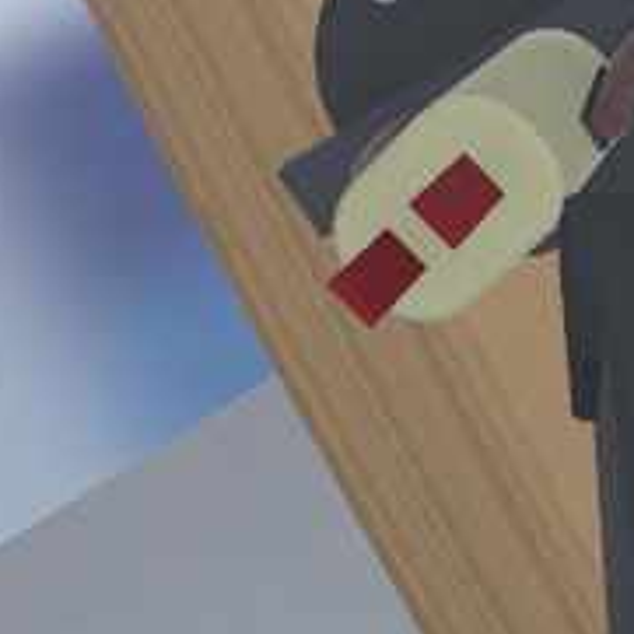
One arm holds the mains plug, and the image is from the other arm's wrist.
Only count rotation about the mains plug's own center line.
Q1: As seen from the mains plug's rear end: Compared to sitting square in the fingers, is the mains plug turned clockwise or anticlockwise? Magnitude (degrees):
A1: 14 degrees clockwise
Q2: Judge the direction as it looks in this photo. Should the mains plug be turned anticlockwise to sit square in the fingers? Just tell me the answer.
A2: no
